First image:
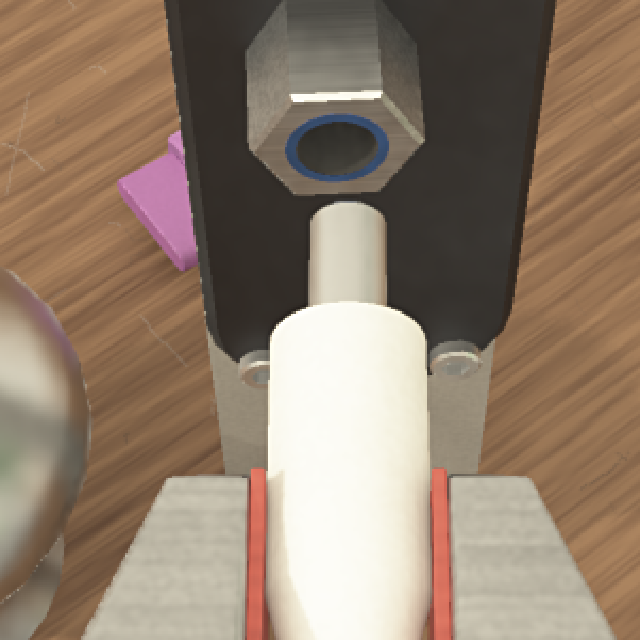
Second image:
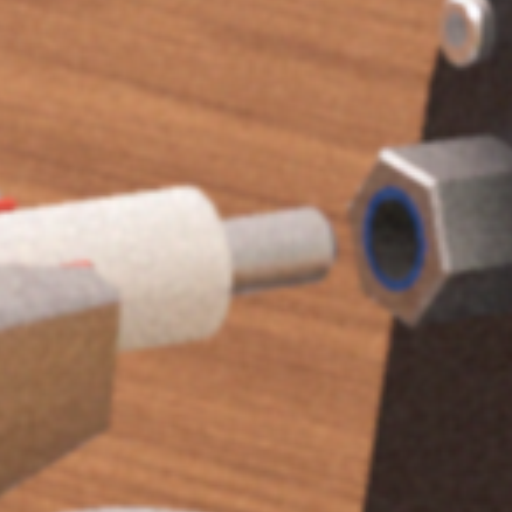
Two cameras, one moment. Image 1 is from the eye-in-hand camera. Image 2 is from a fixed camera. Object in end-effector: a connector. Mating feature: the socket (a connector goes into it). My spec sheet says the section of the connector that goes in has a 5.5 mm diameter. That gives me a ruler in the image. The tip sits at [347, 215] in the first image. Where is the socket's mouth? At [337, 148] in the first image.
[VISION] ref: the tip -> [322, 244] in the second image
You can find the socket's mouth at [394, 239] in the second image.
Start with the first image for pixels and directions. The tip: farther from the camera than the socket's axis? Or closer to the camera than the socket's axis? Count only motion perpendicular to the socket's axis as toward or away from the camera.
closer
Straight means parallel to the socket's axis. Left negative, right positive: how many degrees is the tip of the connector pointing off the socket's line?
3°
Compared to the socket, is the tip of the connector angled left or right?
Right.
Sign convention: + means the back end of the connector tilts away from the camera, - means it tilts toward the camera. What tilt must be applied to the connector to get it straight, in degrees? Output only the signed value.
-2
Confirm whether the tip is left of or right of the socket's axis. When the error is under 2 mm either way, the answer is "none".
none
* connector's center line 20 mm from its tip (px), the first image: [348, 458]
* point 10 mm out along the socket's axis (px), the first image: [343, 256]
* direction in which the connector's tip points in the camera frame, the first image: [0.01, -0.89, 0.46]
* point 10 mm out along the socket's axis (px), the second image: [282, 255]
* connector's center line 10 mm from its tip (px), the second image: [204, 262]
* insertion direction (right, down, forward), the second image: [0.89, -0.19, 0.43]
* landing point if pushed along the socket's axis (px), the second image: [399, 232]
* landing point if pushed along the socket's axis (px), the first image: [343, 142]
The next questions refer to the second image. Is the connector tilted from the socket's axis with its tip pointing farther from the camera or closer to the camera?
closer
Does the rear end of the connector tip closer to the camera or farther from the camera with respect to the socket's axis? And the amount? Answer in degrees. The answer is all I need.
3 deg farther
